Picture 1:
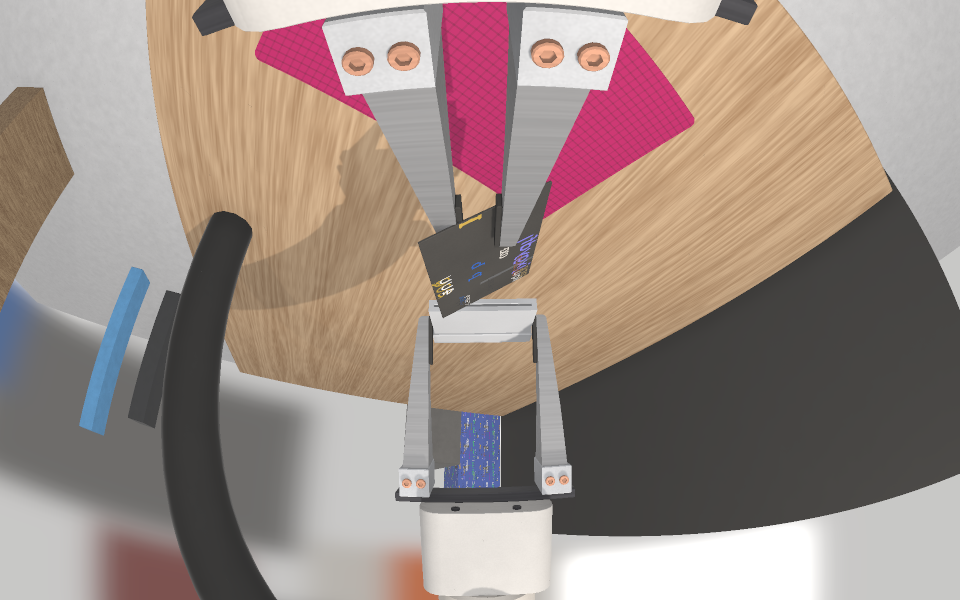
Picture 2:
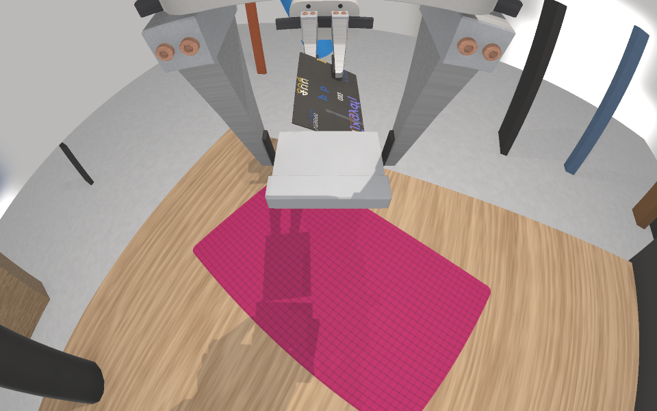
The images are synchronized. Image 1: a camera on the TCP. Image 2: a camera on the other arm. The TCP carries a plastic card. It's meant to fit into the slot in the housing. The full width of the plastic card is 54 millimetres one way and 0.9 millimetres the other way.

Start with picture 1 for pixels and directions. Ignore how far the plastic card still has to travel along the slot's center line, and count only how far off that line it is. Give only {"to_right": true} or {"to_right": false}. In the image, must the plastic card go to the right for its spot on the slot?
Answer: {"to_right": false}
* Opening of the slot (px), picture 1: (483, 305)
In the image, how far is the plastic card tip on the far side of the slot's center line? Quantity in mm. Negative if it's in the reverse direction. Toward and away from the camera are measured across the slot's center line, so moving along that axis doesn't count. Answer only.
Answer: 4.3
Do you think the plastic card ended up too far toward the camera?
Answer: No
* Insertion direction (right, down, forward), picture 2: [0.00, 0.84, -0.54]
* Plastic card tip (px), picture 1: (486, 295)
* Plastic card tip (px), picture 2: (331, 136)
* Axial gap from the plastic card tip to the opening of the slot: 3.9 mm
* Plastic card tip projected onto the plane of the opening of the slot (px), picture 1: (486, 298)
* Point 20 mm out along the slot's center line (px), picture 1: (483, 288)
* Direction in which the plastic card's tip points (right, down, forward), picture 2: [0.02, 0.89, -0.45]
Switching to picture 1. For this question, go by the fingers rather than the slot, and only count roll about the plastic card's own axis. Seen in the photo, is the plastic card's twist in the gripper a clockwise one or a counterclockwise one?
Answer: It's a counterclockwise twist.
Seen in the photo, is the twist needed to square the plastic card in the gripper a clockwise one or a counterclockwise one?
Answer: It's a clockwise twist.
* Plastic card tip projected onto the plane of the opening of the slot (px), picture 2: (331, 140)
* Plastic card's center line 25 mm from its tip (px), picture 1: (486, 277)
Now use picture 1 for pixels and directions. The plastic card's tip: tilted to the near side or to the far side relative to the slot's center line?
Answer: Far side
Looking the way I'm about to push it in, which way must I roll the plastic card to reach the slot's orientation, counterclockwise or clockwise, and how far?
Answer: Clockwise, 28°.
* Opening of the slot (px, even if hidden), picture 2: (328, 135)
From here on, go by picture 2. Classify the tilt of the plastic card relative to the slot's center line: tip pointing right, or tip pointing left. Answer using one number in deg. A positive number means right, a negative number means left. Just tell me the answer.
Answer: 1
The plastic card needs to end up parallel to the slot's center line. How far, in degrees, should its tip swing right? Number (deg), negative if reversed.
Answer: -1
